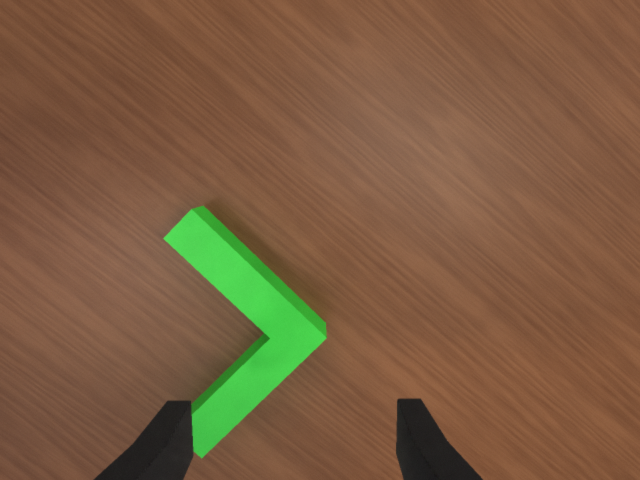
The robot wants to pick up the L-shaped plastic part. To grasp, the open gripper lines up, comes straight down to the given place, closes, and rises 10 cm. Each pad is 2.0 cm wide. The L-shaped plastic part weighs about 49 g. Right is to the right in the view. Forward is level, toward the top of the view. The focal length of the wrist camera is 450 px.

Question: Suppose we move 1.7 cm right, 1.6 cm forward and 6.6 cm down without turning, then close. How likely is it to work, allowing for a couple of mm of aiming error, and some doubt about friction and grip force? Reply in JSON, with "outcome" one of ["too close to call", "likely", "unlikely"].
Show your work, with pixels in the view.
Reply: Open fingertips: (264, 320) and (408, 319)
Their height above the table: 0.6 cm
Way in: a finger hits the L-shaped plastic part at (255, 352).
Answer: {"outcome": "unlikely"}

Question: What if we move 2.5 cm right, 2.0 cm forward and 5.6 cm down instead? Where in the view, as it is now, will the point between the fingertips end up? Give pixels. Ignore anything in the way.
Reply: (353, 317)

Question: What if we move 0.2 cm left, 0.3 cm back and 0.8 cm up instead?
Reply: (288, 450)

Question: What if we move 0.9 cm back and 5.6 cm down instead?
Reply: (300, 378)
